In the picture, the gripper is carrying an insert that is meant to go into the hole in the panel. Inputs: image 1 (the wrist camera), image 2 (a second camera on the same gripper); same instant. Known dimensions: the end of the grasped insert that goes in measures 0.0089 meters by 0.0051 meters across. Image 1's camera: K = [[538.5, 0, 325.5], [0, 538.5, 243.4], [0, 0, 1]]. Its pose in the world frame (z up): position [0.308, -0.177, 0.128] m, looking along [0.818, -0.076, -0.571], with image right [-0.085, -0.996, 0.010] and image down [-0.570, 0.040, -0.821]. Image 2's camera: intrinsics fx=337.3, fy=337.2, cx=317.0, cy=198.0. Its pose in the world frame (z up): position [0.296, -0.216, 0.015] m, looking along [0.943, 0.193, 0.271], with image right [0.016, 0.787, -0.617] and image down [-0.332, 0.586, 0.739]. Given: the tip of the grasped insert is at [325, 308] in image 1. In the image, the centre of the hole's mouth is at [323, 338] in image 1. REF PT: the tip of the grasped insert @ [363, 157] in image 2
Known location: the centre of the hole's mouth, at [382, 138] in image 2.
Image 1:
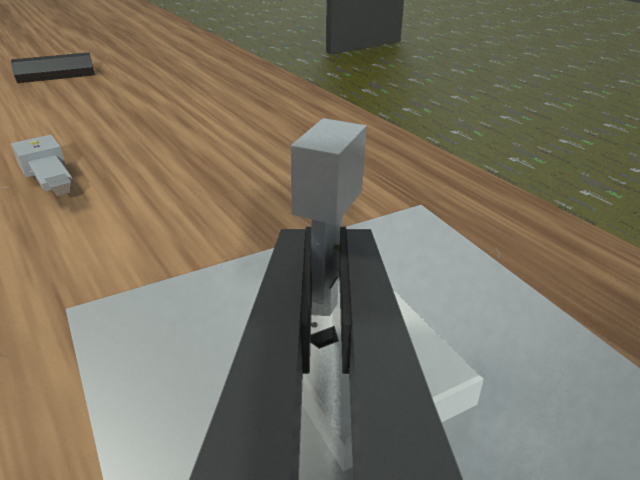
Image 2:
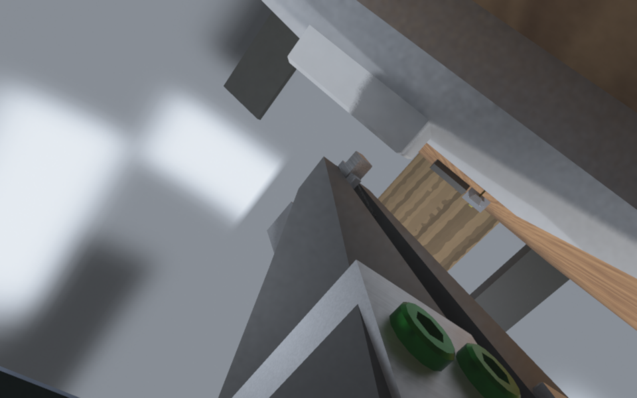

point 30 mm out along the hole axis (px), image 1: [324, 252]
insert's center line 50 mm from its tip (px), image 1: [330, 138]
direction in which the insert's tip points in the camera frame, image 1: [-0.02, 0.84, 0.55]
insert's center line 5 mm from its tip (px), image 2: [354, 167]
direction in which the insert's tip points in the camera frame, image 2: [0.63, -0.72, -0.30]
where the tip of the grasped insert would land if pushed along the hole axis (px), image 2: [380, 136]
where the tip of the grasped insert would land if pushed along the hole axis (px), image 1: [324, 333]

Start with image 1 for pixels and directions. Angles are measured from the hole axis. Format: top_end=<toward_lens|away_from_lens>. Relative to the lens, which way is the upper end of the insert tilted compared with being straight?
top_end=away_from_lens

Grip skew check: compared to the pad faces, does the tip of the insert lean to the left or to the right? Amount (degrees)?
left, 1°

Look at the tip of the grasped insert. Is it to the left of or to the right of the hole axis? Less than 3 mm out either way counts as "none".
none

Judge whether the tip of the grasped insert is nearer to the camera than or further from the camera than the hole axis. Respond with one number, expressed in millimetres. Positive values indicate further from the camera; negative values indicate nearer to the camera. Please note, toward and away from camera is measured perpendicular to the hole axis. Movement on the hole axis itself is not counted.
+2

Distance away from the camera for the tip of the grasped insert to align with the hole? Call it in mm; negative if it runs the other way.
-2

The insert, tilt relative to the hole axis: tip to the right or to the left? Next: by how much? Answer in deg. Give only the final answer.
left, 1°

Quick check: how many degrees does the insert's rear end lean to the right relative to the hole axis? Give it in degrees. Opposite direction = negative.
+1

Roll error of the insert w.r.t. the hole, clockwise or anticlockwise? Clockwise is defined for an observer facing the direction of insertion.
anticlockwise

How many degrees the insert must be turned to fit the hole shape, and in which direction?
39° clockwise

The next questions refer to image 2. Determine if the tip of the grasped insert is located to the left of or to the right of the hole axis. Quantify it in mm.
left, 1 mm

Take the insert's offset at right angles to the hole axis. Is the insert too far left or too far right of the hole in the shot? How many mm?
Left, 1 mm

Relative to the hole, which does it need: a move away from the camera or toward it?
toward

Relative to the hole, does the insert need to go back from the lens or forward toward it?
Forward toward the lens, 2 mm.
